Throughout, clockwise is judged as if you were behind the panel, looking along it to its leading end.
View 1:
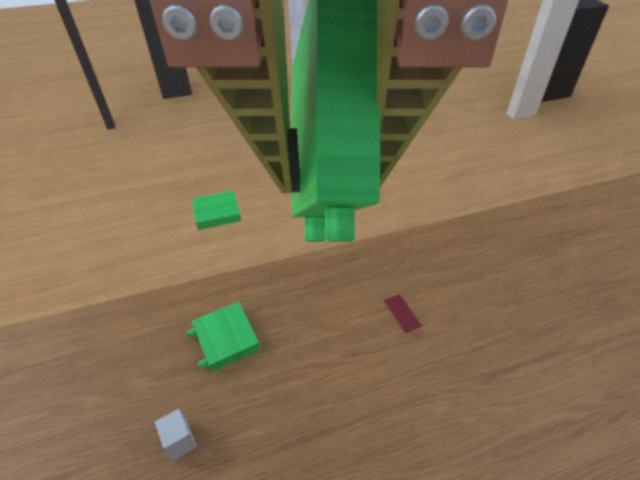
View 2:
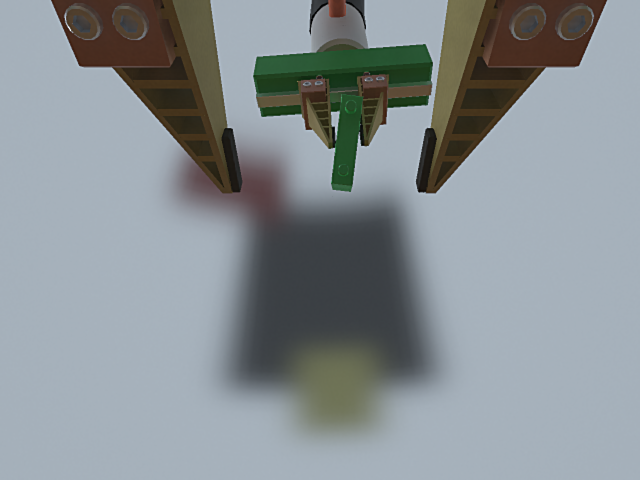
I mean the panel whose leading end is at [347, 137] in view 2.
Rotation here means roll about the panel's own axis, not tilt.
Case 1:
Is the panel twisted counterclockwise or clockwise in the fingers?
counterclockwise
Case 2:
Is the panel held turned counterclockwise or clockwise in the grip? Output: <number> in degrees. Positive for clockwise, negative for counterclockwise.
-10.4
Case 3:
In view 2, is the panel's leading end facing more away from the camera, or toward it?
toward
